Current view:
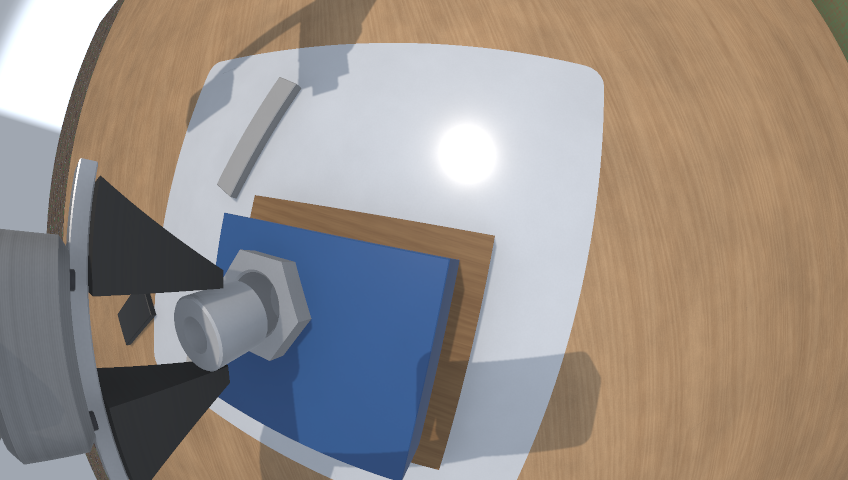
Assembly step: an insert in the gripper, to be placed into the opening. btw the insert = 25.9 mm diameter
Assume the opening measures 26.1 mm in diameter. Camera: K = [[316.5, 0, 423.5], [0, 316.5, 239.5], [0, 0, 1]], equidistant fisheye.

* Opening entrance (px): [252, 304]
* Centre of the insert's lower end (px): [241, 314]
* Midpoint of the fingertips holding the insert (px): [218, 325]
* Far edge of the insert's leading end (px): [221, 317]
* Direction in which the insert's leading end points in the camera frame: [0.21, -0.11, 0.97]
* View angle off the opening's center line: 43.7 degrees
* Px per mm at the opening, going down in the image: 2.5
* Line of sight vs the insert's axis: 49.2 degrees
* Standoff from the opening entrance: 8.4 mm
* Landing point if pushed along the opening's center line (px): [256, 312]
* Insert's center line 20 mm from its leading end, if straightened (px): [201, 321]
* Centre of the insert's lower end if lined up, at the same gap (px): [238, 306]
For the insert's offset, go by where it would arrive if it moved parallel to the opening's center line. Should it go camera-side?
No.
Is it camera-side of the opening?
Yes.
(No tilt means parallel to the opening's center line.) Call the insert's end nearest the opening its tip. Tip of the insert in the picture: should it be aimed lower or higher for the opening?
lower
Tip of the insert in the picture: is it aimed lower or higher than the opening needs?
higher
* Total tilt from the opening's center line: 10.2 degrees
